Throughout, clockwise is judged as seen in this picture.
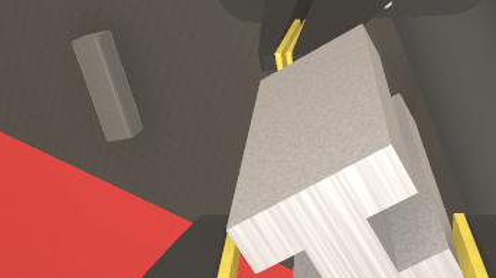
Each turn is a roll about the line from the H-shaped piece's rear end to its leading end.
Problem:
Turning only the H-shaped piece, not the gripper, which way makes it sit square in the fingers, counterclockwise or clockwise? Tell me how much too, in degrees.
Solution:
clockwise, 29.5 degrees
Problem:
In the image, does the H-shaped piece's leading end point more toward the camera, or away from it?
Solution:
away
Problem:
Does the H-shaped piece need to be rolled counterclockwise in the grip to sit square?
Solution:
no
